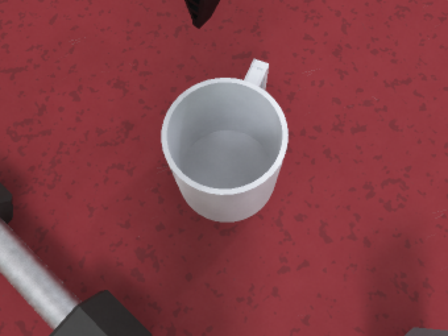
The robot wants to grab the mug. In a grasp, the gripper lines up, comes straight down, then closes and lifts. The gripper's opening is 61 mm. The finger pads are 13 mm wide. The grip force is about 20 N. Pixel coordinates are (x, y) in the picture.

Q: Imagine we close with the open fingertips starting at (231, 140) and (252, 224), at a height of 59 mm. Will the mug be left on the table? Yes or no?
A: No
